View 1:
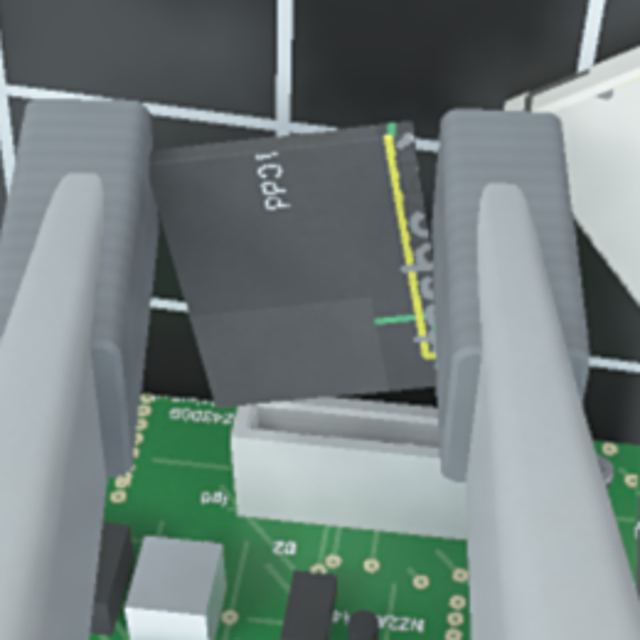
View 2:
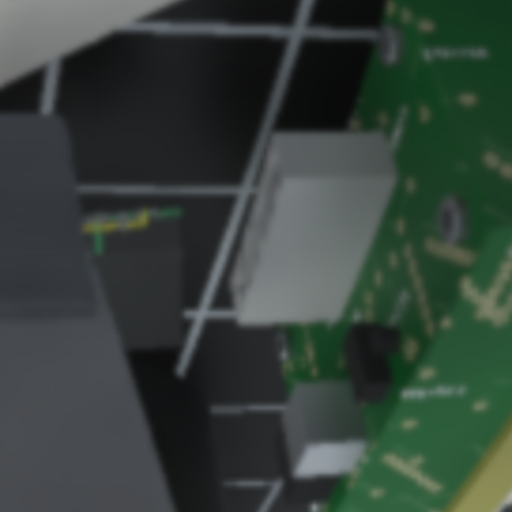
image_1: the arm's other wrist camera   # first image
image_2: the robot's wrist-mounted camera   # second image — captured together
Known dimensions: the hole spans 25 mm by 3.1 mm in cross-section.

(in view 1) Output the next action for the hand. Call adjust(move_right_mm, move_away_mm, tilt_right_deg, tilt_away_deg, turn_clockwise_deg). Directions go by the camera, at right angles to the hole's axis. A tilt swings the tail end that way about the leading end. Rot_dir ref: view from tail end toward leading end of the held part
adjust(3.6, 2.6, 8, -4, 8)
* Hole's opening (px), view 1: [370, 426]
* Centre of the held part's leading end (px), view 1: [334, 390]
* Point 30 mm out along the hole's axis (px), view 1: [370, 222]
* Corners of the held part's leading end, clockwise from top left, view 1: [218, 394], [452, 370], [452, 385], [217, 409]
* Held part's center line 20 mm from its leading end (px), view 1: [301, 242]
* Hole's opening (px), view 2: [255, 234]
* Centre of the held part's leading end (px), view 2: [183, 273]
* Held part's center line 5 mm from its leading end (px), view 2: [142, 277]
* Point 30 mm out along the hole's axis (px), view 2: [9, 241]
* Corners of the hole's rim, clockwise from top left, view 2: [272, 156], [277, 176], [238, 305], [235, 285]
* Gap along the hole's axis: 9.0 mm
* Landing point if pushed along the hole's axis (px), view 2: [254, 271]
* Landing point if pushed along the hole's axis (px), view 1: [336, 445]
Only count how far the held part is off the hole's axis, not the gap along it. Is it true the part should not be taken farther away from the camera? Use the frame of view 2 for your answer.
Yes
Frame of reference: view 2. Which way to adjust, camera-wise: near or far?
Near.
